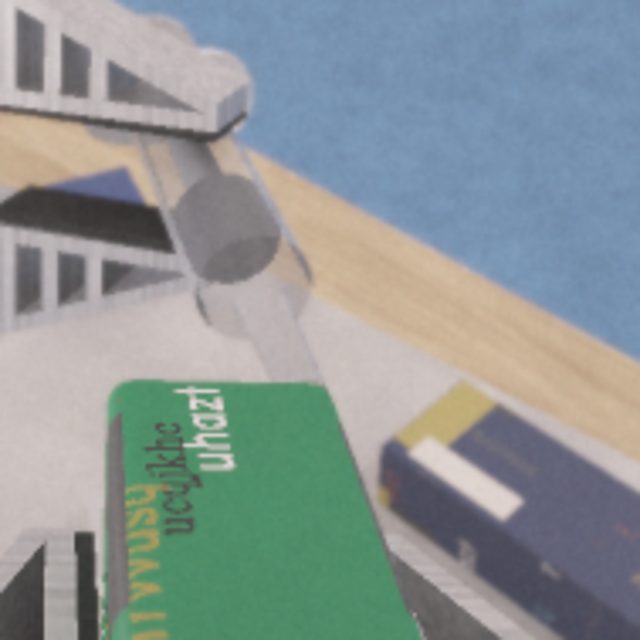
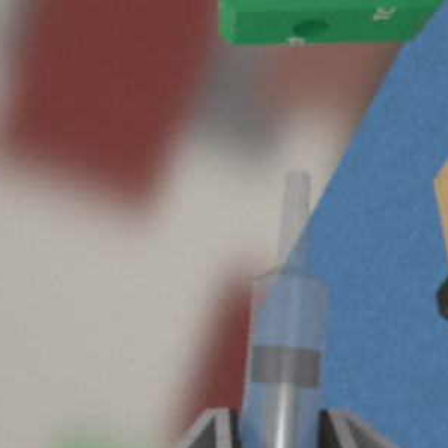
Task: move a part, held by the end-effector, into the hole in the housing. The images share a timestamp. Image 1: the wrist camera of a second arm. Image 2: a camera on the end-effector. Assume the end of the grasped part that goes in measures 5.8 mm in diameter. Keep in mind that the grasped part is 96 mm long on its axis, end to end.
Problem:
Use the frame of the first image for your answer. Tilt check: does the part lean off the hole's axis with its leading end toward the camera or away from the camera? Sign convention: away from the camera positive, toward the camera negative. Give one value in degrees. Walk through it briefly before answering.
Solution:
Leading end at (305, 398)
50 mm back along its center line: (204, 181)
If it were straight, that would be at (248, 227)
The difference has a component of 56.9 px toward the camera
At about 7.23 px/mm, that's 56.9 / 7.23 = 7.9 mm
Its rear end leans asin(7.9 / 50) = 9° that way, so its leading end points away from the camera
So: 9
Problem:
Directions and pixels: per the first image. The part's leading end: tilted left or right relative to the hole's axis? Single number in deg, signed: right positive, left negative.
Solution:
5
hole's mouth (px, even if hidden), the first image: (212, 553)
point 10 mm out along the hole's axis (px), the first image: (202, 489)
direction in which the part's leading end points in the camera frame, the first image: [0.10, 0.41, -0.91]
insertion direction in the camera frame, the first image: [-0.02, 0.29, -0.96]
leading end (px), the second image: (298, 174)
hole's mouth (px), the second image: (310, 28)
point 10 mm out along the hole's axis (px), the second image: (313, 80)
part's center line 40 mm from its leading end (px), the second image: (283, 387)
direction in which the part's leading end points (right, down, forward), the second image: [0.11, -0.96, 0.28]
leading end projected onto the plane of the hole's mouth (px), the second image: (292, 55)
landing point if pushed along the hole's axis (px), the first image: (351, 536)
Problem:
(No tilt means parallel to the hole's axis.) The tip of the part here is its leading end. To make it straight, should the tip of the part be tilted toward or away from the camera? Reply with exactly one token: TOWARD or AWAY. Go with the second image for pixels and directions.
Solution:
TOWARD
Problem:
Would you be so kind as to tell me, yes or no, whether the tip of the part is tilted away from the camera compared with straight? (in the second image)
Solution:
Yes
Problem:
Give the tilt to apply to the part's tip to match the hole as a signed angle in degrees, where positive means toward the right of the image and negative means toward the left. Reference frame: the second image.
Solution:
-6°
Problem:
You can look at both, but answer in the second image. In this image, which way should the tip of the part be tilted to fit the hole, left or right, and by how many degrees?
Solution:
Left, 6 degrees
